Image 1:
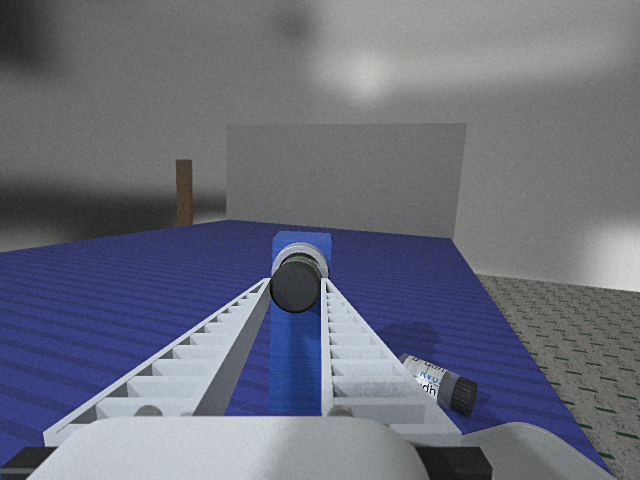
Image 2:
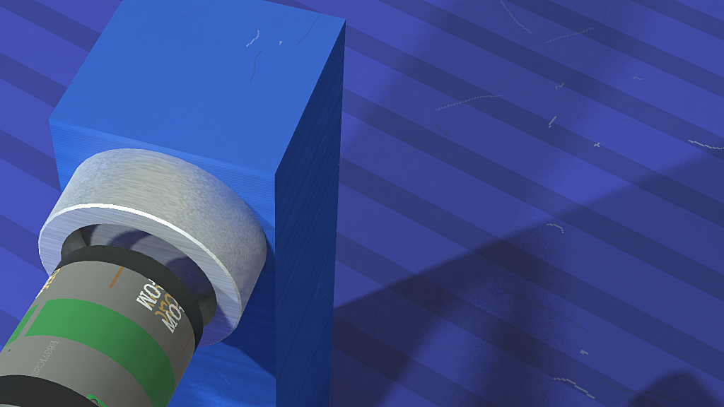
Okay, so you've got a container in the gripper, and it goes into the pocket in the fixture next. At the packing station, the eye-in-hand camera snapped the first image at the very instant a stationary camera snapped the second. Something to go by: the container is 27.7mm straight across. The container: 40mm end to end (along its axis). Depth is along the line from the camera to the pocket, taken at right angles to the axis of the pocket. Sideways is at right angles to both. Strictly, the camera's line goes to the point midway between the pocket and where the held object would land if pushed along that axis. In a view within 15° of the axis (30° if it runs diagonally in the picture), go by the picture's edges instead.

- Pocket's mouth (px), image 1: (299, 273)
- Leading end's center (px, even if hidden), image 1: (299, 276)
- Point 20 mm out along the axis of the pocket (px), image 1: (297, 282)
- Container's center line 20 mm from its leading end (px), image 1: (297, 282)
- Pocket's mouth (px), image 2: (138, 281)
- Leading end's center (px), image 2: (132, 297)
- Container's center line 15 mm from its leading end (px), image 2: (96, 359)
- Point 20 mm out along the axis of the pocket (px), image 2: (92, 371)
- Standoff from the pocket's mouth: 3.0 mm
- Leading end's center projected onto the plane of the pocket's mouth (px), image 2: (139, 284)
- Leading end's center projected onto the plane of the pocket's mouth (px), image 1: (299, 275)
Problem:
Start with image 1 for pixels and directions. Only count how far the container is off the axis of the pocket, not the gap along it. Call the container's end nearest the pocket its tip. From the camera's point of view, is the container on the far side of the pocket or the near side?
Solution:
The far side
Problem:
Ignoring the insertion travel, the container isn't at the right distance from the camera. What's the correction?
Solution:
Bring it closer to the camera.
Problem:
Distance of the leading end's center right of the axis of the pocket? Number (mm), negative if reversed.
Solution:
0.2
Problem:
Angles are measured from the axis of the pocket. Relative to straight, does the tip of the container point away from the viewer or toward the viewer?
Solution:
away
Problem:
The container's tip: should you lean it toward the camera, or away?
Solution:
toward
